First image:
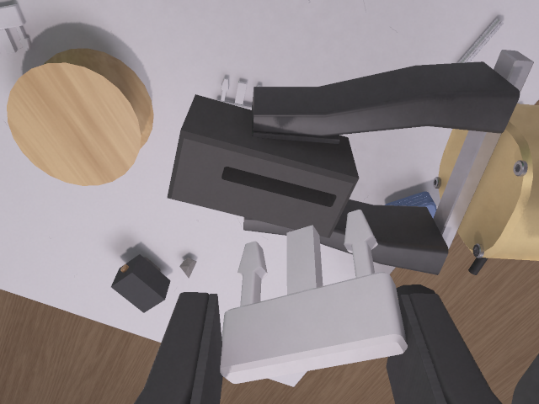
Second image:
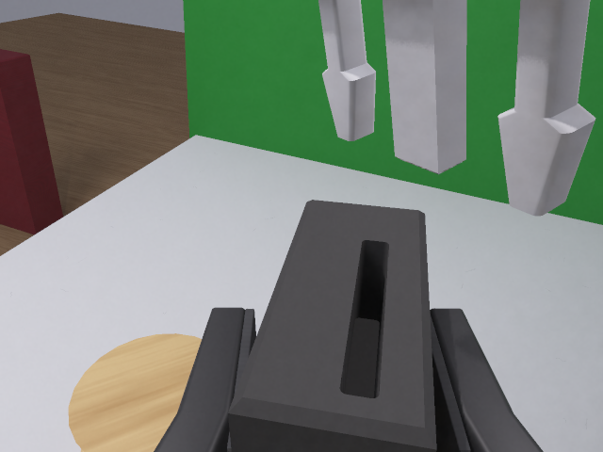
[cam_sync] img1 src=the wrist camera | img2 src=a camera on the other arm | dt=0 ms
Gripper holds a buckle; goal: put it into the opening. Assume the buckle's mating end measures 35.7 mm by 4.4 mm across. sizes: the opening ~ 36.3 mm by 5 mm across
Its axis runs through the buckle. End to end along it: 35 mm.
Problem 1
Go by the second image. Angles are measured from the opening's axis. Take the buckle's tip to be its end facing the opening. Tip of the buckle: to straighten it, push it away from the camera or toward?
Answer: Toward

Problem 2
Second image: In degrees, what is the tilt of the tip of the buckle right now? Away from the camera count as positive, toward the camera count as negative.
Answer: +3.2°

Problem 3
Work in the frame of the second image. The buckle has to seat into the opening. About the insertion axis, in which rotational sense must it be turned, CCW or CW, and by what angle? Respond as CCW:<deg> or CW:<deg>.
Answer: CW:43.1

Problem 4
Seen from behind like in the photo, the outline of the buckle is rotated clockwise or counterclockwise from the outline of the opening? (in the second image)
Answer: counterclockwise

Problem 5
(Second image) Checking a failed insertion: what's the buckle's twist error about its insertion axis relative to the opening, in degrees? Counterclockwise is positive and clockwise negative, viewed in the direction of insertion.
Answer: 43.1°

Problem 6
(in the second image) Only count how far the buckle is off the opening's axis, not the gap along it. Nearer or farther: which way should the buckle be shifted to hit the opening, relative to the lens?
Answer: Farther

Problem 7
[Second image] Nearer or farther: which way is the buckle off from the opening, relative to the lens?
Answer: Nearer

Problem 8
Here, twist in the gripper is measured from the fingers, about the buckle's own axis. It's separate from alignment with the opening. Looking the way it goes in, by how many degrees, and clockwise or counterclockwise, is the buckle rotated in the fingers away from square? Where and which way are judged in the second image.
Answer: It's rotated 26.2° counterclockwise away from square.

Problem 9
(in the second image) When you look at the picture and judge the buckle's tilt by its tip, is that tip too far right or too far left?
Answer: The tip is too far right.

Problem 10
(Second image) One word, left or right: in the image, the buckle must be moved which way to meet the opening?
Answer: left
